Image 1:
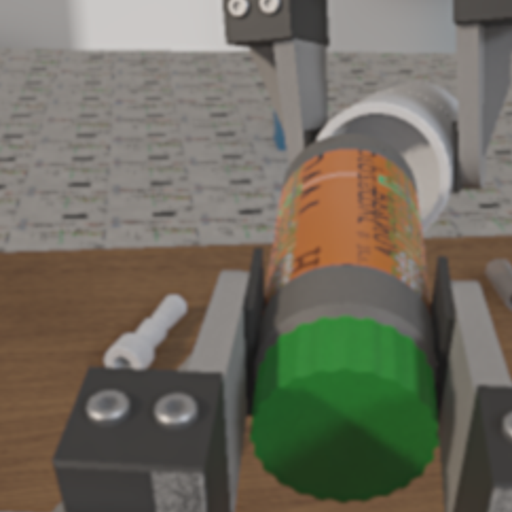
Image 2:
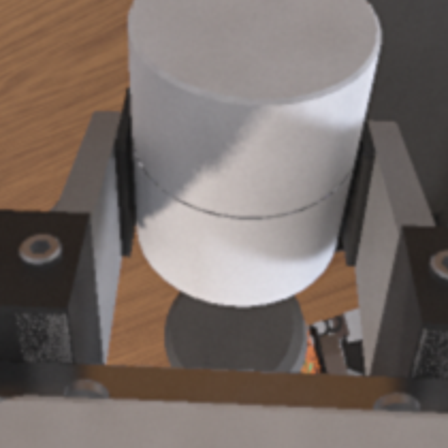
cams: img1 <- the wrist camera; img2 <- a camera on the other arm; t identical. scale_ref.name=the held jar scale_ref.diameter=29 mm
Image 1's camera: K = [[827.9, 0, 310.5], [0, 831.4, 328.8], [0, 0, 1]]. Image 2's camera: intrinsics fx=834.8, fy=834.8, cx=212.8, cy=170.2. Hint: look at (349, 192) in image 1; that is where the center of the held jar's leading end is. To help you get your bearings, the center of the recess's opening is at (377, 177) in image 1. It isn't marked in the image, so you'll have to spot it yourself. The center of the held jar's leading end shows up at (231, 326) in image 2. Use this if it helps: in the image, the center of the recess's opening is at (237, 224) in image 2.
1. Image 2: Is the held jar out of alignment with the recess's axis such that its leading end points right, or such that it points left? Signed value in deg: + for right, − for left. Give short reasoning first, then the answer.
Leading end at (231, 326)
30 mm back along its center line: (253, 366)
If it were straight, that would be at (224, 401)
The difference has a component of 26.2 px right
At about 4.36 px/mm, that's 26.2 / 4.36 = 6.0 mm
Its rear end leans asin(6.0 / 30) = 12° that way, so its leading end points left
=> -12
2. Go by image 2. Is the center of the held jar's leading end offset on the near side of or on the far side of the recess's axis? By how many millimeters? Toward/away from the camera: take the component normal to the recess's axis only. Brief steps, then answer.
Image 2: leading end at (231, 326), recess at (237, 224)
Image 1: leading end at (349, 192), recess at (377, 177)
Let g be the gap along the axis, d the offset away from image 2's camera, and s the offset to the right in image 2
s ≈ 0.6 mm
In image 2 it looks 20.6 mm out along the axis: 0.65 g - 0.76 d = 20.6
In image 1 it looks 6.5 mm out along the axis: 0.31 g + 0.59 d - 0.74 s = 6.5
Solving: g = 28.2 mm, d = -3.0 mm
=> 3.0 mm to the near side
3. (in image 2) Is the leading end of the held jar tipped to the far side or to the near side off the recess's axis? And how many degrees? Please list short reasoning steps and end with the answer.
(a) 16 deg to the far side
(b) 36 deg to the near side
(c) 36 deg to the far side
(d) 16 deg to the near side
Leading end at (231, 326)
30 mm back along its center line: (253, 366)
If it were straight, that would be at (224, 401)
The difference has a component of 32.8 px to the far side
At about 3.89 px/mm, that's 32.8 / 3.89 = 8.4 mm
Its rear end leans asin(8.4 / 30) = 16° that way, so its leading end points to the near side
=> d
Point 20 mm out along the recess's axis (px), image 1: (357, 197)
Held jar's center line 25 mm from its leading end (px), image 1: (347, 255)
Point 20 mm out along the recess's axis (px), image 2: (231, 290)
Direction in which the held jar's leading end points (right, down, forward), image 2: [-0.19, -0.47, -0.86]
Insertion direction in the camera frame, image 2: [0.03, -0.69, -0.72]
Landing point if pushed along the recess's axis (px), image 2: (239, 237)
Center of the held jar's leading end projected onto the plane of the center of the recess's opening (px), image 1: (378, 164)
